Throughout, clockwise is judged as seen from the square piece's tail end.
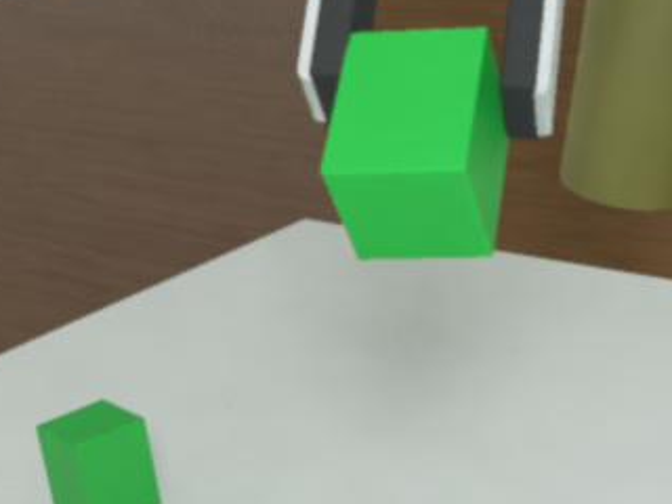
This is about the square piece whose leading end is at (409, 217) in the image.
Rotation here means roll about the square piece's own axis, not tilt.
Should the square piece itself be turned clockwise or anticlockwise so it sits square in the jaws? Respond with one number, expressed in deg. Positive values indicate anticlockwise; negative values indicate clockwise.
8

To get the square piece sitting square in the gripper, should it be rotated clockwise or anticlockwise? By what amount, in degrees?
8° anticlockwise
